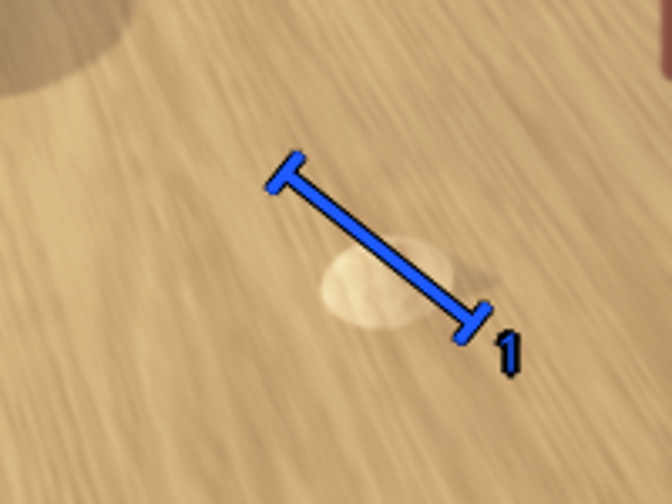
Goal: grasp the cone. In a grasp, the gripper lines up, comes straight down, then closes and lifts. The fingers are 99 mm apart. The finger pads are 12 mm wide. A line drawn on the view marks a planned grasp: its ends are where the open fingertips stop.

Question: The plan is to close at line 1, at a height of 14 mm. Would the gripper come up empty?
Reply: Yes
